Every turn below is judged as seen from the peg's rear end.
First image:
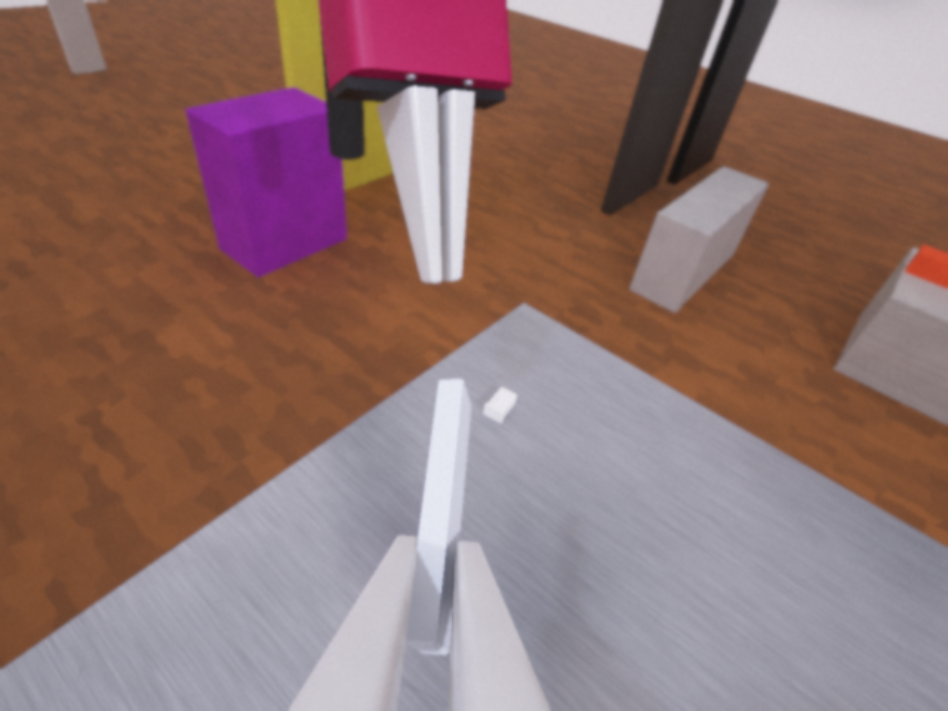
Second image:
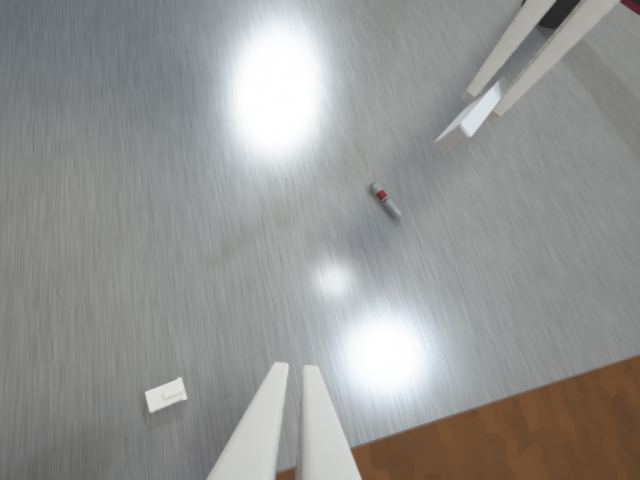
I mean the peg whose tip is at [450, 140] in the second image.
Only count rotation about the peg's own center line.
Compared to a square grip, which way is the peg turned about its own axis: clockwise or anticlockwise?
Anticlockwise
